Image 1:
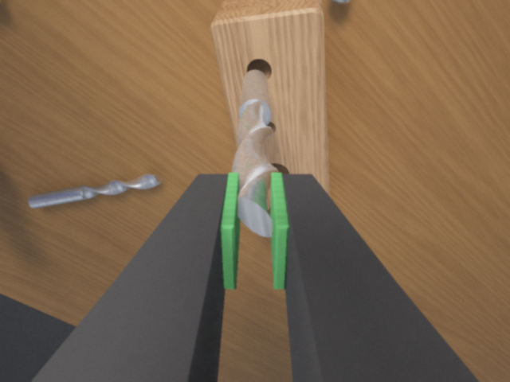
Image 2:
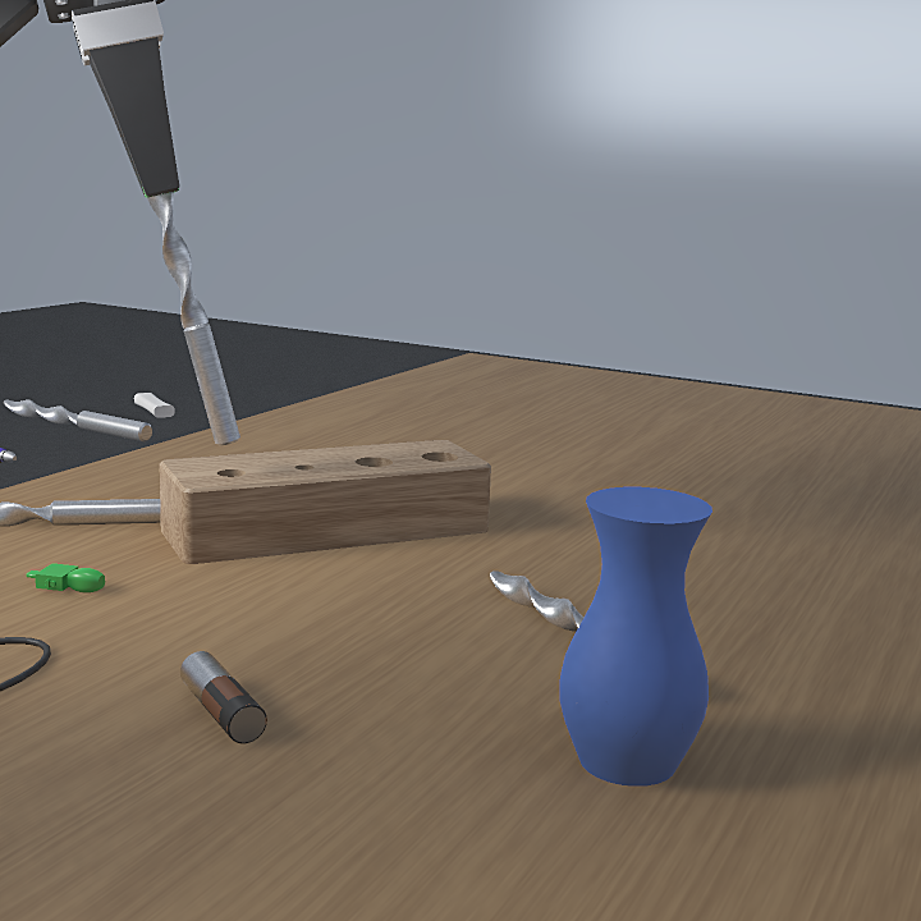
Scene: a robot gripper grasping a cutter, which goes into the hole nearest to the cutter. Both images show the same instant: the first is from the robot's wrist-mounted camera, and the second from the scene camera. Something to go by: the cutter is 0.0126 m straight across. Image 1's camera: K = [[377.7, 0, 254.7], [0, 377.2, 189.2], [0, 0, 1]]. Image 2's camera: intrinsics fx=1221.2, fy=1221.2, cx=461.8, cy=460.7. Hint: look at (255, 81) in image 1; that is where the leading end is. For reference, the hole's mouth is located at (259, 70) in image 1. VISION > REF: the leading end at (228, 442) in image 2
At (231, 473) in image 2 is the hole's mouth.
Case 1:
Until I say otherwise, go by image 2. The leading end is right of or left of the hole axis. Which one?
Left
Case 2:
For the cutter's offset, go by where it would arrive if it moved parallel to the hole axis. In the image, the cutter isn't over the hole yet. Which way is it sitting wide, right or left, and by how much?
Left, 1.3 mm
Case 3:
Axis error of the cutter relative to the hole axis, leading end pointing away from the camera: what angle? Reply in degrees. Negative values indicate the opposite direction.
-4
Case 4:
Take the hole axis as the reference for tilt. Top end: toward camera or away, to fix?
toward
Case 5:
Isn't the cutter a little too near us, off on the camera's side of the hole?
Yes
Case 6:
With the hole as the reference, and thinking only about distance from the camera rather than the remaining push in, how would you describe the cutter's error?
Closer to the camera than the target
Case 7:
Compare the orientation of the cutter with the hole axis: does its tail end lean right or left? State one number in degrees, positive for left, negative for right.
15
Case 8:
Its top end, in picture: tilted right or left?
left
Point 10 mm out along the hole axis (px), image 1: (257, 79)
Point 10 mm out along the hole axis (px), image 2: (231, 453)
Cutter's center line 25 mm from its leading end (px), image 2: (214, 393)
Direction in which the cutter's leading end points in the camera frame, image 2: [0.22, 0.95, 0.23]
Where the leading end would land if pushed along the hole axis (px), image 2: (228, 473)
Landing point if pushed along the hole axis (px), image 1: (257, 68)
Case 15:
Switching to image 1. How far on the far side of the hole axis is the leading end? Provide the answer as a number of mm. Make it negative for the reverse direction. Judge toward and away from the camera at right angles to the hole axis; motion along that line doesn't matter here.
-1.2
